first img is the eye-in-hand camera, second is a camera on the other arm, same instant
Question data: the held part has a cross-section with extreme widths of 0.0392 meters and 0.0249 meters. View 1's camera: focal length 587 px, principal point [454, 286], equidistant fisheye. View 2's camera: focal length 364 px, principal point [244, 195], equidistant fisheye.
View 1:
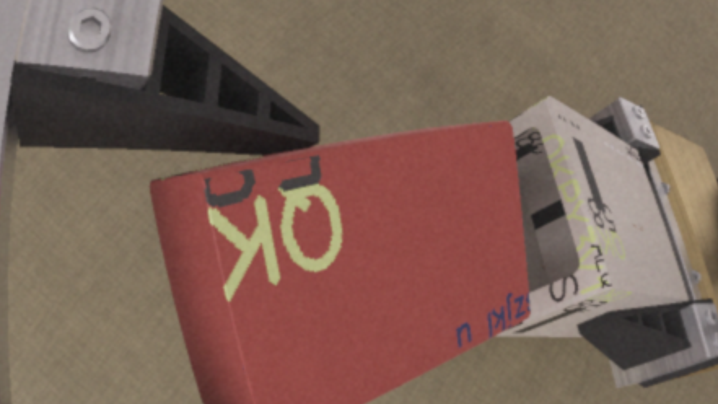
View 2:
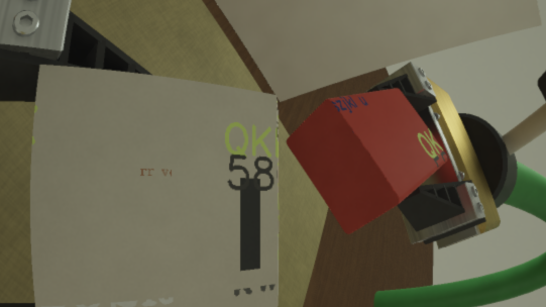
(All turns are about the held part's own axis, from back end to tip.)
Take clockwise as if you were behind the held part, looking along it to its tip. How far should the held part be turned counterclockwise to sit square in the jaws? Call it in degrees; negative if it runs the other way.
7

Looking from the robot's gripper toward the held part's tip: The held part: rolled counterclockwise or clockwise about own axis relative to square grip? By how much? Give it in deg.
7° clockwise

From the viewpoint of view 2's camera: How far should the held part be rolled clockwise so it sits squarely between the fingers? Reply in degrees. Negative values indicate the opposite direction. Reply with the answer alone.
7

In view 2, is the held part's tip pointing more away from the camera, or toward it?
toward
